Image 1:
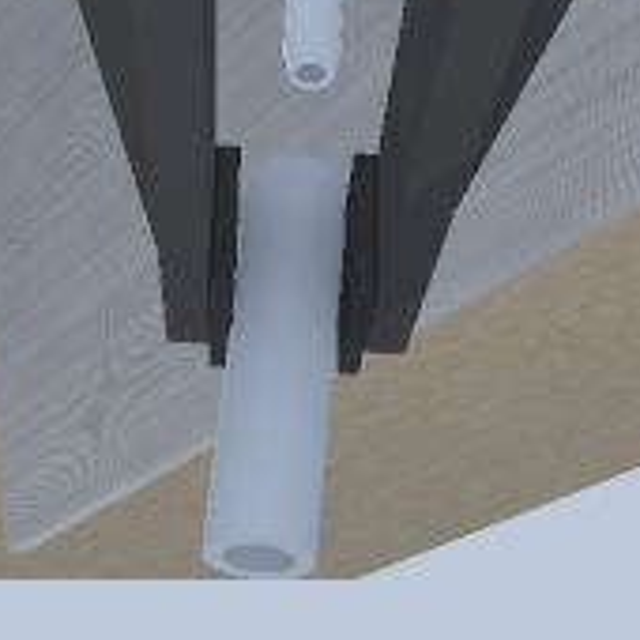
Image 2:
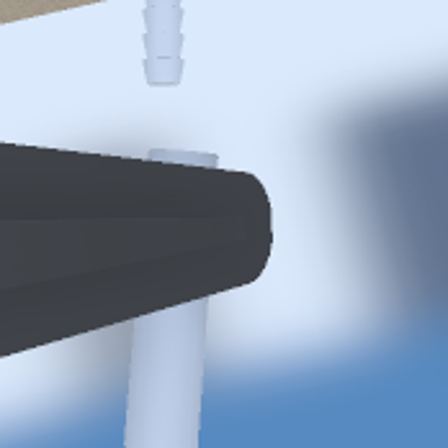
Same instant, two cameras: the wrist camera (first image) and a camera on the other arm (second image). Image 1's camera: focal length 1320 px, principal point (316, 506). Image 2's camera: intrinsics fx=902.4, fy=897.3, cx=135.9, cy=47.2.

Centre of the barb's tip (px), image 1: (311, 73)
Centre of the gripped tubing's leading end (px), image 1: (298, 186)
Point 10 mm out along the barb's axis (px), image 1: (309, 160)
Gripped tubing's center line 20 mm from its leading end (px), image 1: (280, 361)
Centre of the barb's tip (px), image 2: (163, 84)
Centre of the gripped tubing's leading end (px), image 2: (183, 151)
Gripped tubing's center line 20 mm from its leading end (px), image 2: (172, 296)
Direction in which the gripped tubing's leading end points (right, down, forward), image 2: [0.08, -0.98, 0.15]
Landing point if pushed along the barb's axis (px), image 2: (182, 88)
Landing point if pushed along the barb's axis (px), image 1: (300, 110)

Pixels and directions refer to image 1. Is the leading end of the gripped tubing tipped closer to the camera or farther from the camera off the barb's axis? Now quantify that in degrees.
3 deg farther

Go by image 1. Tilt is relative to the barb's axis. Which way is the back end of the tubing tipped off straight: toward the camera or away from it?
The back end is tipped toward the camera.

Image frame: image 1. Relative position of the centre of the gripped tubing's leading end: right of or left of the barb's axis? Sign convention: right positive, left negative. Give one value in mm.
-0.9

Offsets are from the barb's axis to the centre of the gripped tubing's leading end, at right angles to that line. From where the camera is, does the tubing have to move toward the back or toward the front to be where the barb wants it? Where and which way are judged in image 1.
front

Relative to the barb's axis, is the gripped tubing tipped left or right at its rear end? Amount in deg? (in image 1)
4 deg left

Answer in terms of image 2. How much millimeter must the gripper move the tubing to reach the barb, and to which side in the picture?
2.7 mm to the left

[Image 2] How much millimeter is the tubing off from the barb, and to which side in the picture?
2.7 mm to the right
